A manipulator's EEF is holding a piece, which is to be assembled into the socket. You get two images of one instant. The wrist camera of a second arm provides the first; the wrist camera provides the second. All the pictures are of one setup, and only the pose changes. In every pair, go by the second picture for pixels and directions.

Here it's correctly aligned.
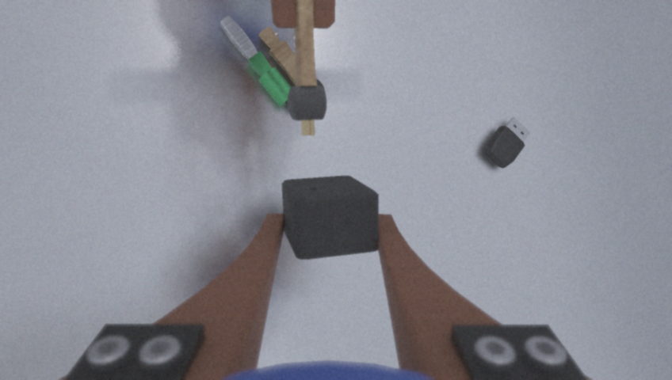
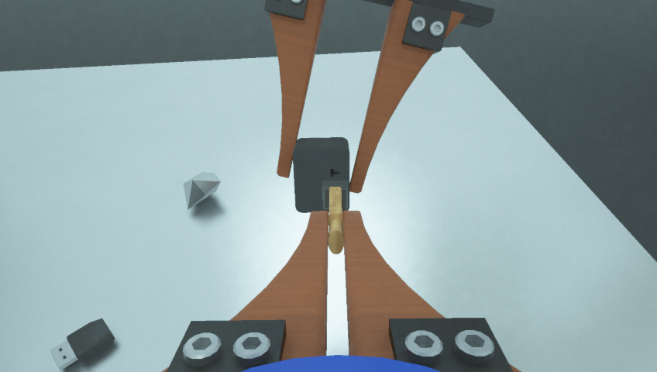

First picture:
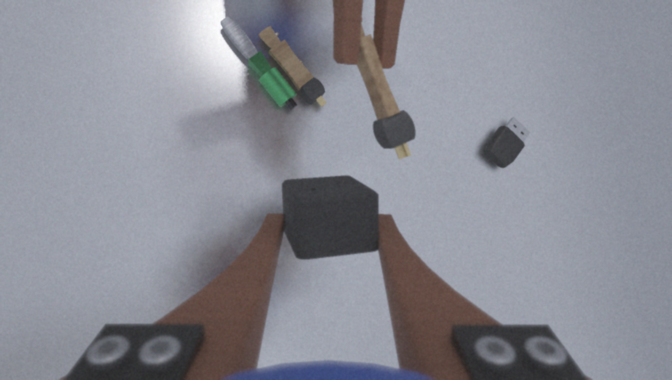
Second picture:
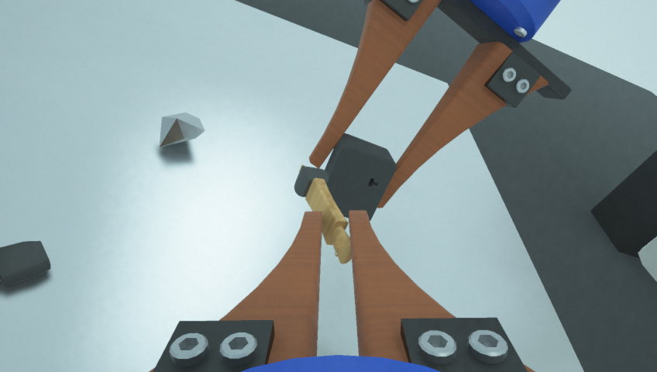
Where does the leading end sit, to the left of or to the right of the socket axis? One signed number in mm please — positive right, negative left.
-27
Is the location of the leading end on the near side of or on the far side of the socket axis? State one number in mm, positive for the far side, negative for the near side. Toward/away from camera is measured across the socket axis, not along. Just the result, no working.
-16
